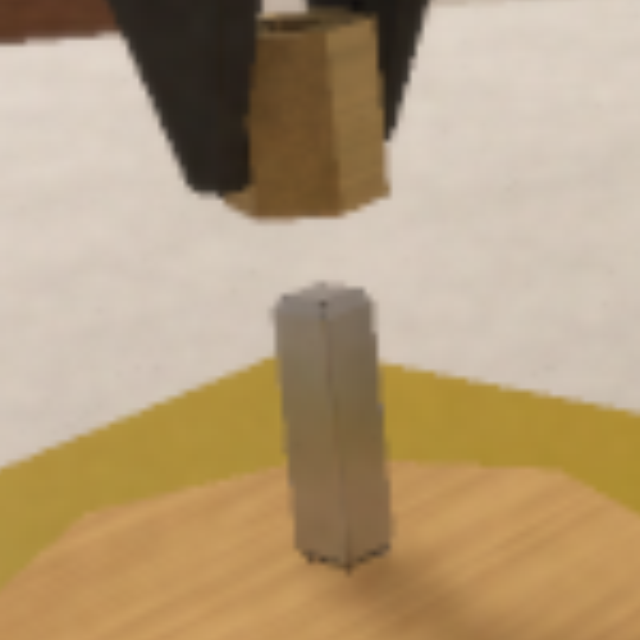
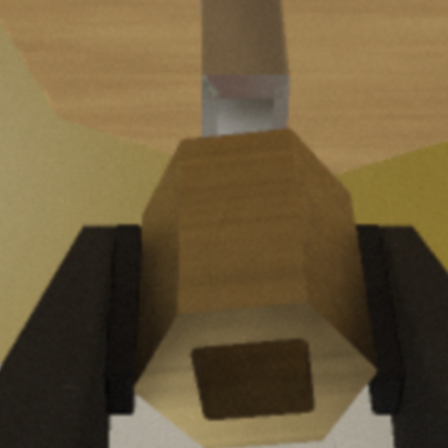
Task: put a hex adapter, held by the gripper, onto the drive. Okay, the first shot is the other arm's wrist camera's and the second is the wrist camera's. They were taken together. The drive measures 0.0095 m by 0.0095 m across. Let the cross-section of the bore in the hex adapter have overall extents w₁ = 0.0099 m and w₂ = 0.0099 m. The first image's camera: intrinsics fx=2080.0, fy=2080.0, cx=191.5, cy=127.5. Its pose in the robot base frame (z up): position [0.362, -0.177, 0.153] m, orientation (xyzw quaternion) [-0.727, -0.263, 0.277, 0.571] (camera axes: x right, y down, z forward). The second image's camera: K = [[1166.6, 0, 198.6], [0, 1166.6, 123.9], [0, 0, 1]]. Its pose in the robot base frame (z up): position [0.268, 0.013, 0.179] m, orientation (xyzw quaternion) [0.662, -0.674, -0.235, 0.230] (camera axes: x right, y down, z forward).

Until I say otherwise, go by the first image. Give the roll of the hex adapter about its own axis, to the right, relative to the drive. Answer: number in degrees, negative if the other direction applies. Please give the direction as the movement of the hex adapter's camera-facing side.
8
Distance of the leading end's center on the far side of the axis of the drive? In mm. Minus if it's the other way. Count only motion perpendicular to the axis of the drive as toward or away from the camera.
1.2
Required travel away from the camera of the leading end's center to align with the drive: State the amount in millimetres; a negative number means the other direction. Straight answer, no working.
-1.2
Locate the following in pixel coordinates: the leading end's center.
(306, 201)
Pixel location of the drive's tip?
(321, 291)
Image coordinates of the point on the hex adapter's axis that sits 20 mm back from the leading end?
(291, 45)
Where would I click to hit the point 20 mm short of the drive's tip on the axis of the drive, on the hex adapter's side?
(306, 136)
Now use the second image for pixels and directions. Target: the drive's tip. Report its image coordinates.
(245, 120)
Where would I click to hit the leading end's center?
(245, 201)
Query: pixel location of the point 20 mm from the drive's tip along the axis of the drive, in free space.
(252, 251)
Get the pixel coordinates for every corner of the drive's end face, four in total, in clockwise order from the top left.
(209, 91), (283, 91), (280, 147), (209, 147)
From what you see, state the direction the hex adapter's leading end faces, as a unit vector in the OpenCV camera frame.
[0.00, -0.62, 0.78]
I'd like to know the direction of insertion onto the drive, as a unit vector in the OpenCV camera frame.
[0.00, -0.62, 0.78]
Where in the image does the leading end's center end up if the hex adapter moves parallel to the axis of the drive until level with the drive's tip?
(242, 130)
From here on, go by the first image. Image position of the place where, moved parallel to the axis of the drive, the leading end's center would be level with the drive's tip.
(314, 289)
